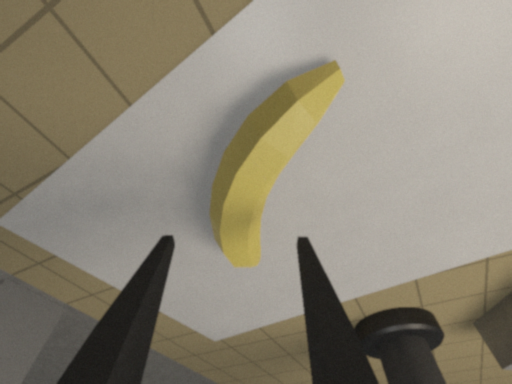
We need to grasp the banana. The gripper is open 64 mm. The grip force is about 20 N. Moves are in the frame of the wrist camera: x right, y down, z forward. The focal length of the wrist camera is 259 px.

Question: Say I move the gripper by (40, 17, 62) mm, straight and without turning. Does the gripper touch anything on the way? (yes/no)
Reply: yes
